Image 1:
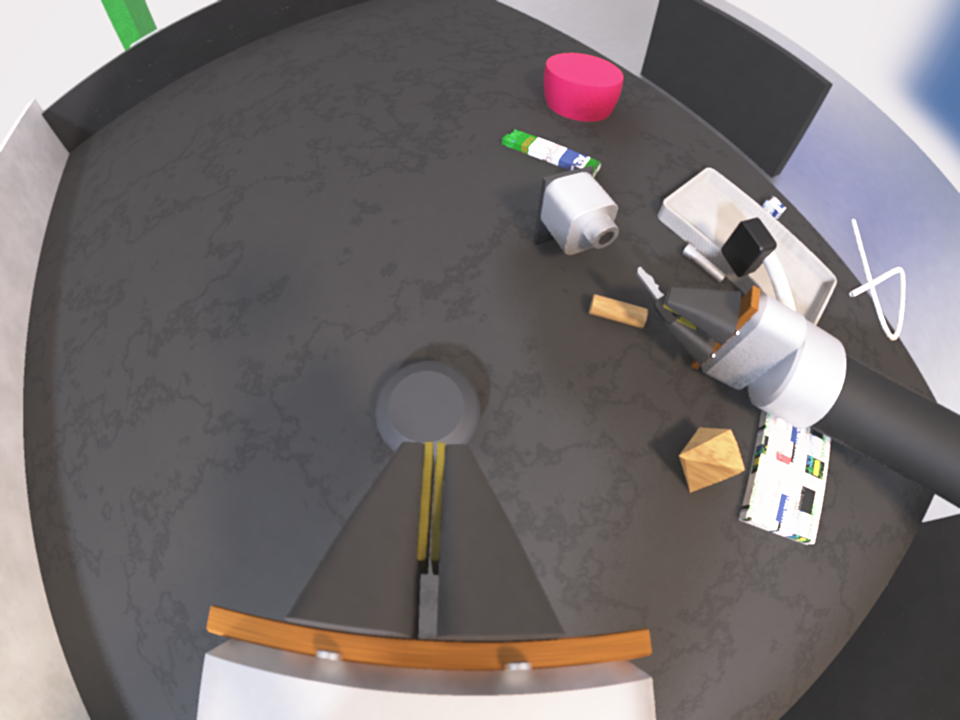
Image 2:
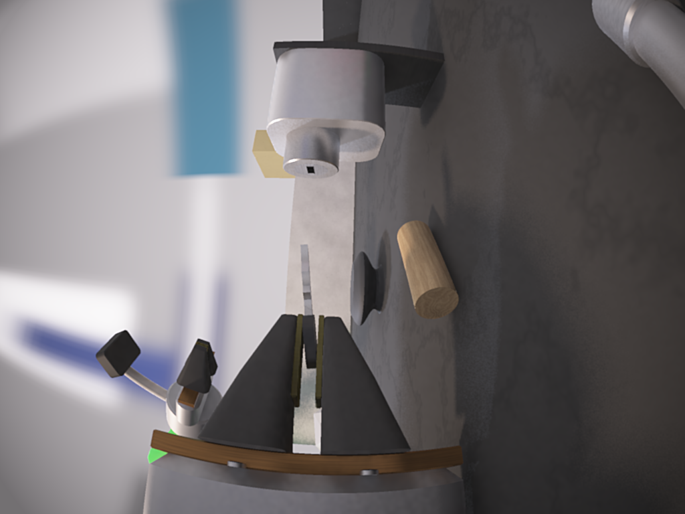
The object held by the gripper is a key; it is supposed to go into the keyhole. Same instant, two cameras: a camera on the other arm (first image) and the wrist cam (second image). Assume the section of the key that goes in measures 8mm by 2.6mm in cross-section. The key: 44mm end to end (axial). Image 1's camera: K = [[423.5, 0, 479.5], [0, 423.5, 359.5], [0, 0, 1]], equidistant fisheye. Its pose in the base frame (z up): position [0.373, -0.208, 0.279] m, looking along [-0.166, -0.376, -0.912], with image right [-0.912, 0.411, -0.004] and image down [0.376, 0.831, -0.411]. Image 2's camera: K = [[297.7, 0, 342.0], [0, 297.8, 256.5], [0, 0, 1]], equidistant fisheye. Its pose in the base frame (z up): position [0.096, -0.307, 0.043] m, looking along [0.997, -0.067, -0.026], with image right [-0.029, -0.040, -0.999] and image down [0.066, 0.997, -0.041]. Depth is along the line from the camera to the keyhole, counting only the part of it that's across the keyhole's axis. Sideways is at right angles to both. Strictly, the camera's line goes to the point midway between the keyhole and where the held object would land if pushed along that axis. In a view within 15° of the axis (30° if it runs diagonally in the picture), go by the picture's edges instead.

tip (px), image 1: [638, 268]
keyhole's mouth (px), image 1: [606, 237]
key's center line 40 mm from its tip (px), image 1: [673, 314]
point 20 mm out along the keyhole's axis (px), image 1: [621, 258]
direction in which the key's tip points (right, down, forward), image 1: [-0.52, -0.82, 0.24]
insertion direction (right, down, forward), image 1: [-0.41, -0.83, 0.38]
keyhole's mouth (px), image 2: [310, 169]
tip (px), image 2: [304, 245]
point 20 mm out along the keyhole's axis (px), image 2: [307, 217]
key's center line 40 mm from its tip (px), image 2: [312, 355]
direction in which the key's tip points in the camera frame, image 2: [-0.08, -0.98, 0.19]
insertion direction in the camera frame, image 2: [0.04, -1.00, 0.07]
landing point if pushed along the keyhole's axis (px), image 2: [309, 163]
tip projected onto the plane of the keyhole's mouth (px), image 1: [613, 235]

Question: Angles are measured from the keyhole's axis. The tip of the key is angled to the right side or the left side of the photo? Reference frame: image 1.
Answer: It is angled to the left side.

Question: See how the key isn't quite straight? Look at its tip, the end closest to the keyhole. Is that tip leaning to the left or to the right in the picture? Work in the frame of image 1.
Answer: Left

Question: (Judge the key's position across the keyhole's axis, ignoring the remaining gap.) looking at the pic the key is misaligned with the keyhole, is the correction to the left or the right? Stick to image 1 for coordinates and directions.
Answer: to the left

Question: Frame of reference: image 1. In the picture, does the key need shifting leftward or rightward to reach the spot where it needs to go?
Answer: It needs shifting leftward.

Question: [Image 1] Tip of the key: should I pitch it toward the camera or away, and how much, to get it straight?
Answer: Away, 10°

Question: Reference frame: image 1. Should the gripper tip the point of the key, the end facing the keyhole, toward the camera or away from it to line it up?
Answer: Away from it

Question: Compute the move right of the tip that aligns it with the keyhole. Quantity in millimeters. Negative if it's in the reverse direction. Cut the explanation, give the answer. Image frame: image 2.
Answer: 0.7

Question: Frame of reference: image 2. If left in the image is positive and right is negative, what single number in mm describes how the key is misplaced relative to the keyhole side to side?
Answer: +0.7 mm
